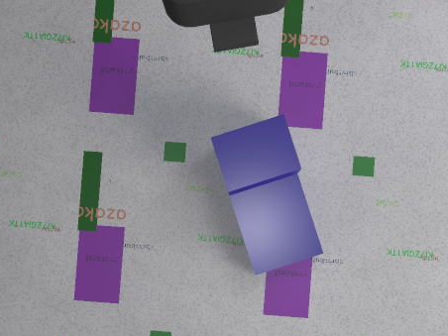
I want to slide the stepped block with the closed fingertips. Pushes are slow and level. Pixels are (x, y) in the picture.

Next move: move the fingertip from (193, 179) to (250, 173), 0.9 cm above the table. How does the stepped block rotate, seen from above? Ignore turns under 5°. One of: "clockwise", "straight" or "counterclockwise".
clockwise
